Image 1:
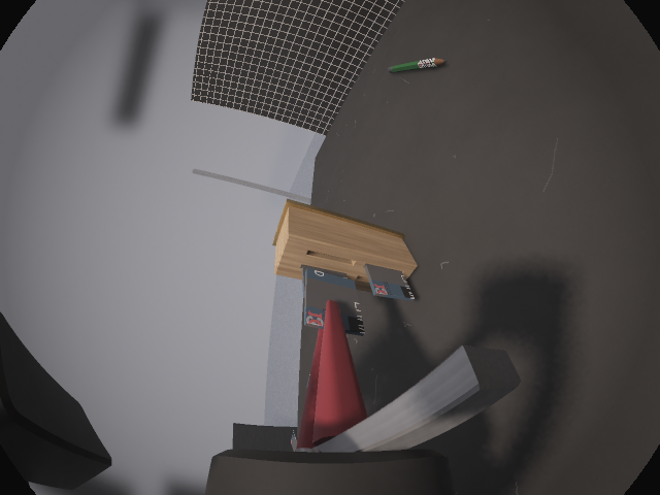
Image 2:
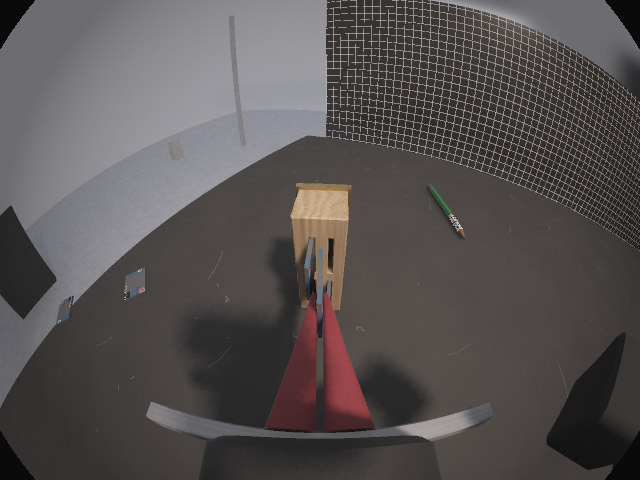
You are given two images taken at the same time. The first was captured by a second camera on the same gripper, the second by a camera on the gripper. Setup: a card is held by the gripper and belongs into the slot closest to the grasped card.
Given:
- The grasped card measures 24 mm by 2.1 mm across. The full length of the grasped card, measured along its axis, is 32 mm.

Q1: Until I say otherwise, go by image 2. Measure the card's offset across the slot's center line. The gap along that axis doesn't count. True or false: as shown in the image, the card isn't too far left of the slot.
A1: False

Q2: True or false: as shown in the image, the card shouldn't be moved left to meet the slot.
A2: True

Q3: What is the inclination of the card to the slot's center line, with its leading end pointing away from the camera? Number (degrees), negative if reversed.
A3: 5.9
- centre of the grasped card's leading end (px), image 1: (330, 275)
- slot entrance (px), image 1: (331, 258)
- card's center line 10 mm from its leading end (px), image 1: (331, 290)
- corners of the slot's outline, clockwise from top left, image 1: (308, 251), (354, 261), (352, 265), (306, 255)
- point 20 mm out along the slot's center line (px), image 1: (337, 289)
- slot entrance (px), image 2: (330, 257)
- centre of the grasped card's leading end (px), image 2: (320, 268)
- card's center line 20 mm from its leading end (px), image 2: (320, 299)
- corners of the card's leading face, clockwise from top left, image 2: (318, 248), (323, 248), (322, 285), (318, 285)
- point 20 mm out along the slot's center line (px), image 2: (327, 288)
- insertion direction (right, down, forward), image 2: [0.08, -0.65, 0.76]
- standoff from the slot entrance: 0.79 cm
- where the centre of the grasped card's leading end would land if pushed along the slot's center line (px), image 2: (322, 256)
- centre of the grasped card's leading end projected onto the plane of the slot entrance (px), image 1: (328, 264)
